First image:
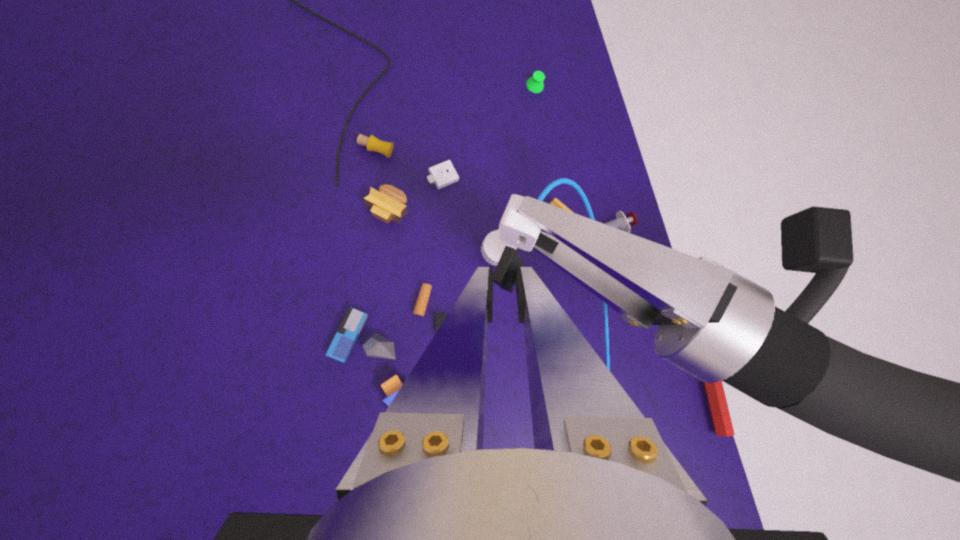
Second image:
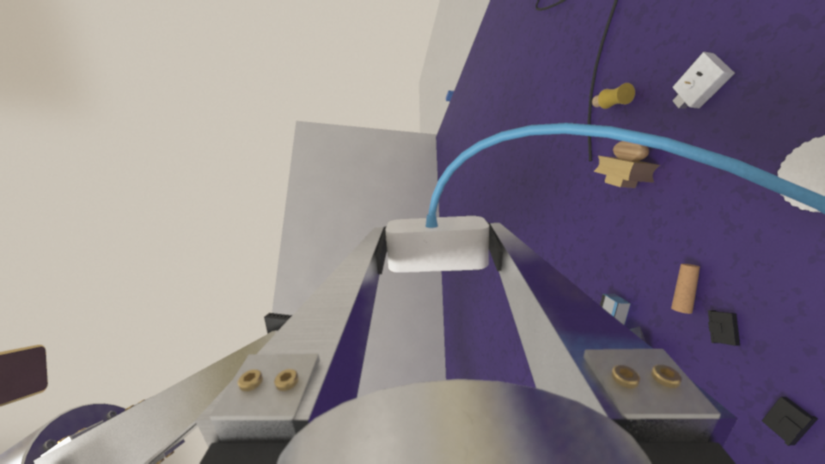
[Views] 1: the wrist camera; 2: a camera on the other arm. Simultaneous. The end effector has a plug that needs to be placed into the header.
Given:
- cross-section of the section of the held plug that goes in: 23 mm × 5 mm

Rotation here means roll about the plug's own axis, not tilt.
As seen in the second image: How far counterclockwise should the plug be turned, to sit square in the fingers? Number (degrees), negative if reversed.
14.5
